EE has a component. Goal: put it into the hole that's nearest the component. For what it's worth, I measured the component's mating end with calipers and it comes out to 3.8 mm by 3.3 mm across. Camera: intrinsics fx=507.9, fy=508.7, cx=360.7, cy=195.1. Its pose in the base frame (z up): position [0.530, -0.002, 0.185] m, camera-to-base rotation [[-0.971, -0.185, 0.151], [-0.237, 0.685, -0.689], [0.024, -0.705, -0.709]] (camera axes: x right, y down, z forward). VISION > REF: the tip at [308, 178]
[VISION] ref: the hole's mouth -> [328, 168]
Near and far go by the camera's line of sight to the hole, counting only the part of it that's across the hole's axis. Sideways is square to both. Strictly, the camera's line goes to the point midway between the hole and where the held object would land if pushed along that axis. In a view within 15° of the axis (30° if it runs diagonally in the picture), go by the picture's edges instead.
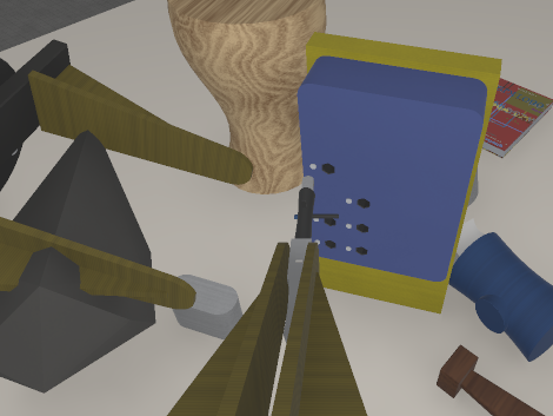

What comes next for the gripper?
Swing the component's back end 16° left and 4° closer to the camera, pivoting on its tip. Move the component 4.2 mm right and 3.6 mm farther from the camera. Then slide it straight in.

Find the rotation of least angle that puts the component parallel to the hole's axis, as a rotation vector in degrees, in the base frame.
[9, 0, -14]

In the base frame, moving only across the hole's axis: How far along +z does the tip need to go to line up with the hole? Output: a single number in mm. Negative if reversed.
-4.8

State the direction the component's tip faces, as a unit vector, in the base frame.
[0.23, -0.96, 0.16]

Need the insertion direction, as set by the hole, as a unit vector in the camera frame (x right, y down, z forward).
[0.24, -0.68, 0.69]

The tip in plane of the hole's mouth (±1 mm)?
no

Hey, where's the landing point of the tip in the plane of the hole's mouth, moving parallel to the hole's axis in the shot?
[319, 155]

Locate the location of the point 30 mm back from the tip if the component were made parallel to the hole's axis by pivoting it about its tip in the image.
[270, 257]

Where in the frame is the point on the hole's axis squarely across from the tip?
[317, 192]
